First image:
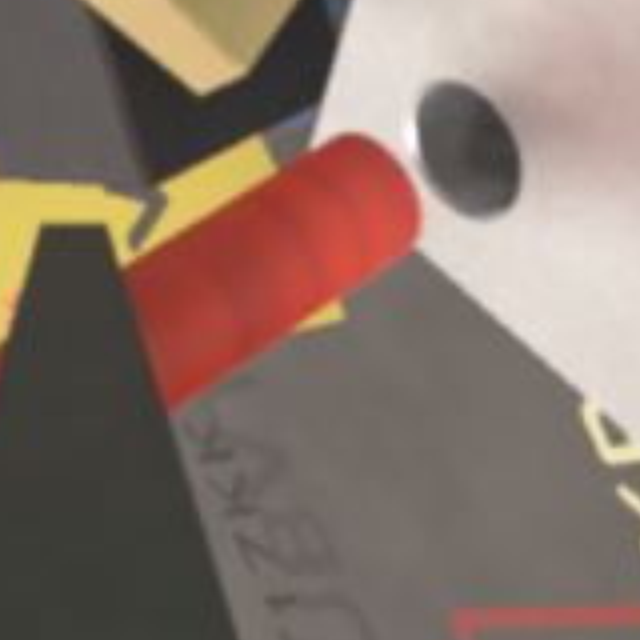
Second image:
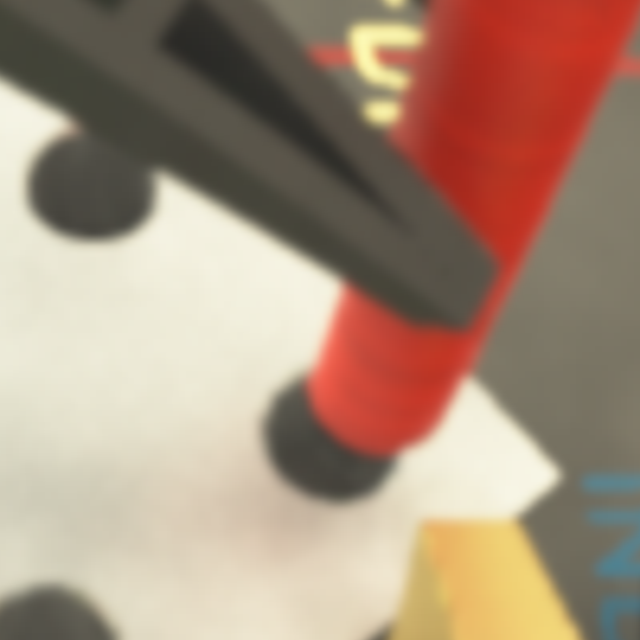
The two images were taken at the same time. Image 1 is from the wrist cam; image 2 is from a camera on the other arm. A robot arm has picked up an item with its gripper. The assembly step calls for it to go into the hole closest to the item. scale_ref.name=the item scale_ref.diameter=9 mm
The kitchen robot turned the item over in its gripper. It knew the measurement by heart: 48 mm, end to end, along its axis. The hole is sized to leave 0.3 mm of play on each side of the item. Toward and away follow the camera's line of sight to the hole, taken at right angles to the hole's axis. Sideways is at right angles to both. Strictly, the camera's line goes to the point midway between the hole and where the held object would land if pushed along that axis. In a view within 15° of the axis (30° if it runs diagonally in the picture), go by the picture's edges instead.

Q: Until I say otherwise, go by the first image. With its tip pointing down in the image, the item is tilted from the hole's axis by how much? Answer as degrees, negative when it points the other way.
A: -3

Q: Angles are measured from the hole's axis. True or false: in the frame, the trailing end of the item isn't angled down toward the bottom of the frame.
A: False

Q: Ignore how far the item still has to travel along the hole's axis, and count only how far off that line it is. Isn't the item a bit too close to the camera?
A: No

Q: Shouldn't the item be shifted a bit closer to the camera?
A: Yes
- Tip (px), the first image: x=370, y=193
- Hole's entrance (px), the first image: x=462, y=150
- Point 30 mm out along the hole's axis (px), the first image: x=128, y=341
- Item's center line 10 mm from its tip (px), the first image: x=266, y=261
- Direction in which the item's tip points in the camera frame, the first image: [0.70, -0.39, 0.60]
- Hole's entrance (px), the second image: x=334, y=433
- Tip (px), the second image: x=380, y=390
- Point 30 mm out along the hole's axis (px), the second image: x=434, y=201
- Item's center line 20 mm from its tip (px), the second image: x=451, y=217
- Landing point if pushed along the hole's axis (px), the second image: x=358, y=437
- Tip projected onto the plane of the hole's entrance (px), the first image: x=445, y=150

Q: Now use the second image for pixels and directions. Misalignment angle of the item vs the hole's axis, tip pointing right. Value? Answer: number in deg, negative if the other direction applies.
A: +1
